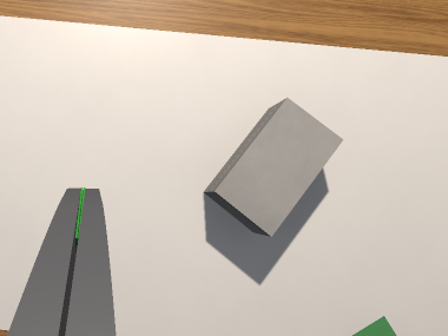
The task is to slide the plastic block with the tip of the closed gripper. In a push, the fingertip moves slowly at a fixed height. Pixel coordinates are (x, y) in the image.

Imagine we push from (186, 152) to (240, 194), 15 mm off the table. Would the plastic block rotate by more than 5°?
Yes.
